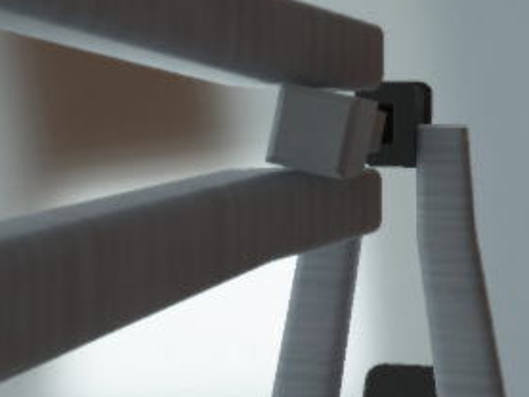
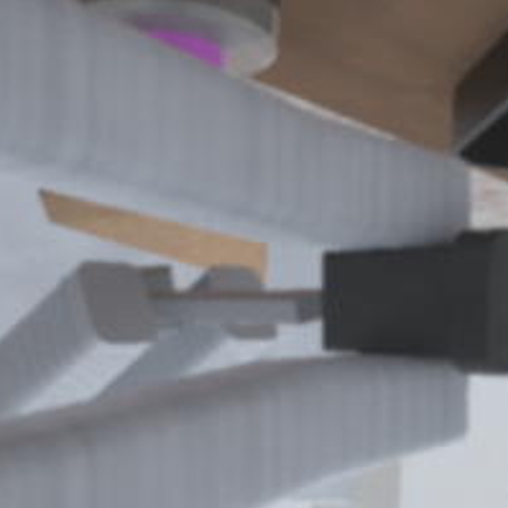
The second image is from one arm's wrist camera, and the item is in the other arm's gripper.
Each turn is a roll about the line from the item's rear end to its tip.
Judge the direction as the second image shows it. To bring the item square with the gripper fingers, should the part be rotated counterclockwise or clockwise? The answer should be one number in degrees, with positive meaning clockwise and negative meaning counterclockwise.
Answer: 11.3
